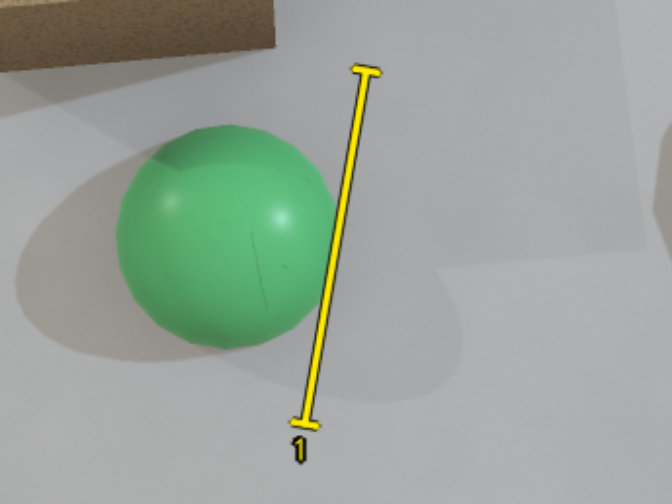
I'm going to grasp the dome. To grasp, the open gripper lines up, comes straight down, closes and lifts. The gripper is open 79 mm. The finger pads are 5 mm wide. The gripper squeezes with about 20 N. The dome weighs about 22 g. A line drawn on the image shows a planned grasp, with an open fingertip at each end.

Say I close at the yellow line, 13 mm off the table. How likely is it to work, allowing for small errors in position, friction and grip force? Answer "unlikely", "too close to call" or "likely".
unlikely
